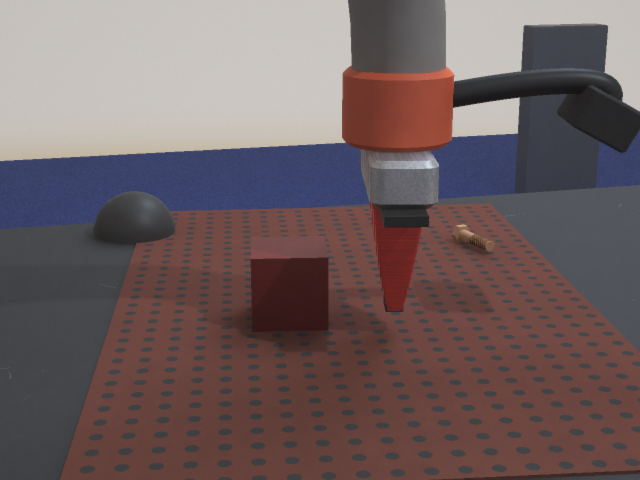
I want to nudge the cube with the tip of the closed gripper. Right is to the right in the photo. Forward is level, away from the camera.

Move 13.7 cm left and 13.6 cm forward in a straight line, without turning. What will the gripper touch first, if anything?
The cube
